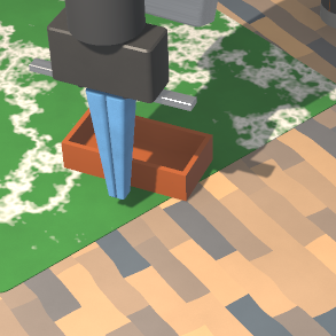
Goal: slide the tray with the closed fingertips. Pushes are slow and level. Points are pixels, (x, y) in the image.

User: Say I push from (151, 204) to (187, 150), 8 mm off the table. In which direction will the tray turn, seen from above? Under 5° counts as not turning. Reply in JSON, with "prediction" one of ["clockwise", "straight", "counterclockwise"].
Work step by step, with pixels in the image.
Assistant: In the image, it goes mostly up.
The center of mass is at (137, 154).
The push's line passes right of the center of mass.
Pushing up, right of the center of mass, turns it counterclockwise.
Answer: {"prediction": "counterclockwise"}
